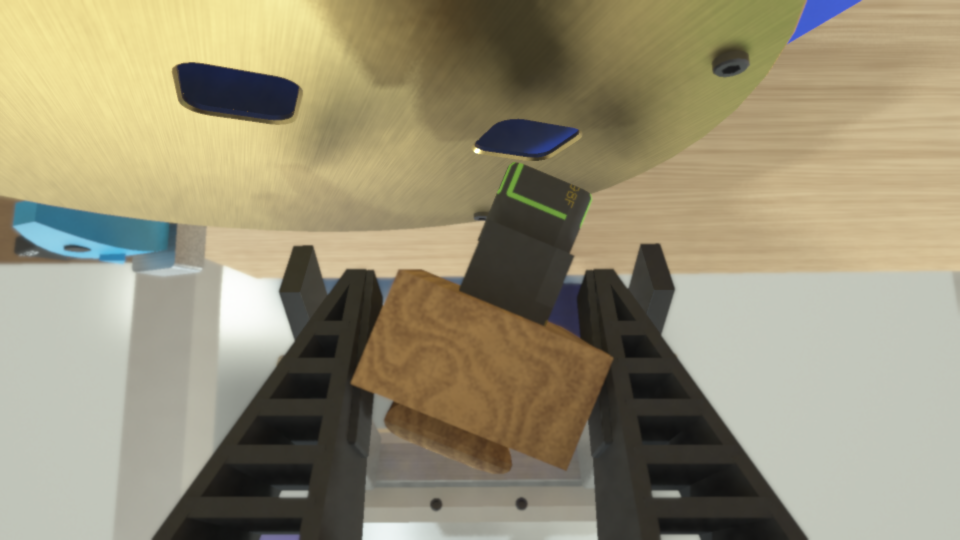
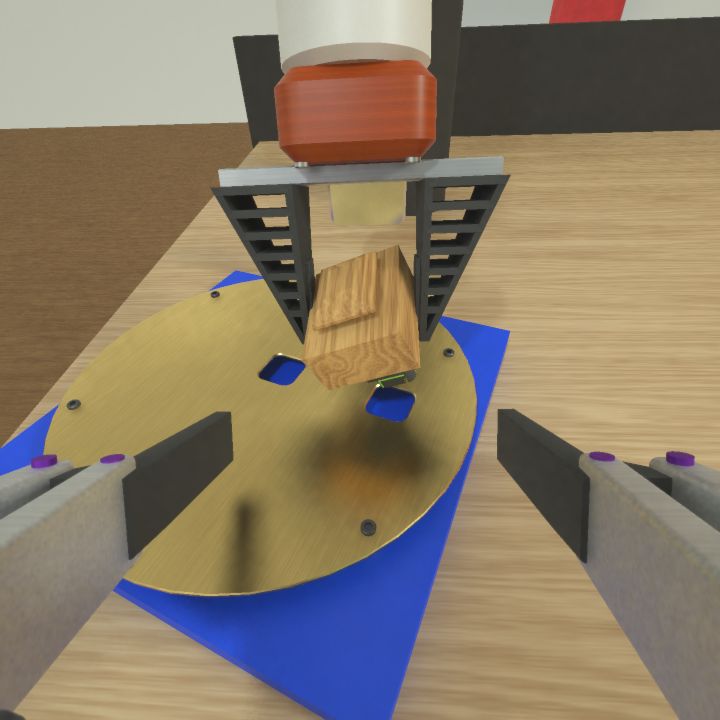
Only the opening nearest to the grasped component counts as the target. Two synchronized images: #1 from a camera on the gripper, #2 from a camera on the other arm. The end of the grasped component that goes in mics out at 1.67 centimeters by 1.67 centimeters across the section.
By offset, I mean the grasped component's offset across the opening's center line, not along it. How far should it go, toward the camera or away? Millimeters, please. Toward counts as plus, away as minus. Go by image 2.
+8 mm
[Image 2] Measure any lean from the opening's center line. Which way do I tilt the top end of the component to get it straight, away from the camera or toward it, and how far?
Away from the camera, 10 degrees
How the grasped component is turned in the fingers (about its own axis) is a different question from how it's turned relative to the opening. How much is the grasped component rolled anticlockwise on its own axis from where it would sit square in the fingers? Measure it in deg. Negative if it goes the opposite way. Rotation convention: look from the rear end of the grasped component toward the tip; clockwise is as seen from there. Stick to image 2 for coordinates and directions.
-2
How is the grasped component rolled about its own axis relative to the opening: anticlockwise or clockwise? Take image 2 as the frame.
anticlockwise
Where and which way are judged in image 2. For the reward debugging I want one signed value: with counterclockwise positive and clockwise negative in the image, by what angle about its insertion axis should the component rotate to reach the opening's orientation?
-20°
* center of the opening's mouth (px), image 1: (525, 141)
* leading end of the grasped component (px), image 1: (547, 183)
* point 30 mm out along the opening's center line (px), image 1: (529, 283)
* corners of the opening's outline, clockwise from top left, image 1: (468, 151), (504, 117), (587, 131), (542, 162)
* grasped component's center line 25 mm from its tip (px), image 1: (498, 302)
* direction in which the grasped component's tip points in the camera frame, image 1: [0.38, -0.92, 0.01]
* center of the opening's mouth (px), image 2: (390, 401)
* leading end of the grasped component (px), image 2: (398, 369)
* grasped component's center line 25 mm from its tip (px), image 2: (374, 333)
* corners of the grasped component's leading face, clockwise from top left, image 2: (381, 360), (414, 351), (416, 380), (380, 389)
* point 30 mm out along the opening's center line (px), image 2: (391, 348)
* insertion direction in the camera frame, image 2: [0.03, 0.75, 0.66]
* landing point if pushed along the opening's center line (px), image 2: (397, 389)
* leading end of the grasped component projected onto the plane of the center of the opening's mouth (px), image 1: (545, 126)
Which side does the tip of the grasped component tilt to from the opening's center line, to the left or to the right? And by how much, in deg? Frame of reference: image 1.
24° right
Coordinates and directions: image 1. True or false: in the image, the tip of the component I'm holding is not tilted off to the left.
True
